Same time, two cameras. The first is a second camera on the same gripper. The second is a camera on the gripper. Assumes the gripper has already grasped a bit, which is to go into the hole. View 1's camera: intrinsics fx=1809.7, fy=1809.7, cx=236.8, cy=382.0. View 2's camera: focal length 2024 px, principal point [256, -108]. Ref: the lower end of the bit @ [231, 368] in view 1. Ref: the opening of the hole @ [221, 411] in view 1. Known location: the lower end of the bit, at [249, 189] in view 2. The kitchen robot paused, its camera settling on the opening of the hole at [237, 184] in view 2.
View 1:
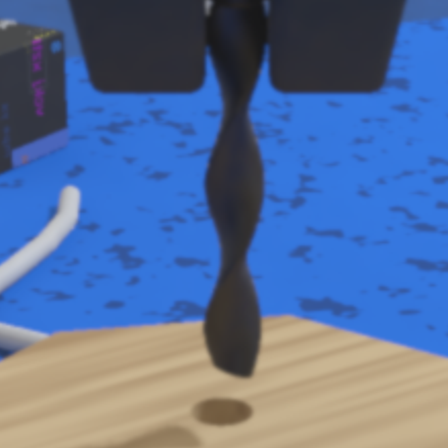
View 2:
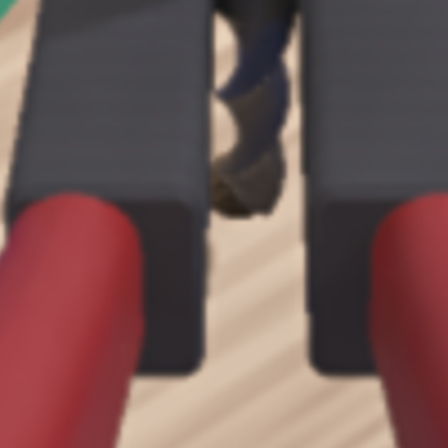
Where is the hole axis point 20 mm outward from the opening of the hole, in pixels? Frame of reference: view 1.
[221, 212]
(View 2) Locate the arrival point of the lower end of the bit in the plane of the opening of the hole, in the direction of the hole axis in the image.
[250, 212]
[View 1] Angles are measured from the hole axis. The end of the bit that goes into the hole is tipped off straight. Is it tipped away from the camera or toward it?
toward
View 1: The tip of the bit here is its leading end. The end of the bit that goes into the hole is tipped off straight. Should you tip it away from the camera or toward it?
away
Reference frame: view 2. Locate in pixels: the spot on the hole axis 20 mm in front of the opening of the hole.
[235, 91]
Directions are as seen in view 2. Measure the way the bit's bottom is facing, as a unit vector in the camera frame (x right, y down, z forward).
[-0.01, 0.50, 0.86]
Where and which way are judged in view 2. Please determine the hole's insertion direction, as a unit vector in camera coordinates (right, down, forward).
[0.00, 0.46, 0.89]
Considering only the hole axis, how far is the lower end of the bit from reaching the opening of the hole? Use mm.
5.6 mm
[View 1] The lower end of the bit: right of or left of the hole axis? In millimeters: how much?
1.0 mm right
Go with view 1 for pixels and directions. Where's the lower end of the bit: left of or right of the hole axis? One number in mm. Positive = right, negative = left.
1.0
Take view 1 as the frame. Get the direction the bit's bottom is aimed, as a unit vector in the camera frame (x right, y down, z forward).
[-0.01, 0.92, 0.40]
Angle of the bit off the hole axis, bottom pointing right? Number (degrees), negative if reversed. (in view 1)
-1
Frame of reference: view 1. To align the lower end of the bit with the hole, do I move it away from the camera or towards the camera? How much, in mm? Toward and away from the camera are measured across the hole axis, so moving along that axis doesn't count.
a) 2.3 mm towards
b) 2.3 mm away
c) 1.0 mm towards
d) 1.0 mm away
b
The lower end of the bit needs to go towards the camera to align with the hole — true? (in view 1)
No
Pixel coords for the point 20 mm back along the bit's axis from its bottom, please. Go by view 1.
[234, 158]
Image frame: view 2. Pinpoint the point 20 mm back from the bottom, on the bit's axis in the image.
[253, 80]
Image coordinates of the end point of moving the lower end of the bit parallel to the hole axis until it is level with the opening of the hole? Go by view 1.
[231, 422]
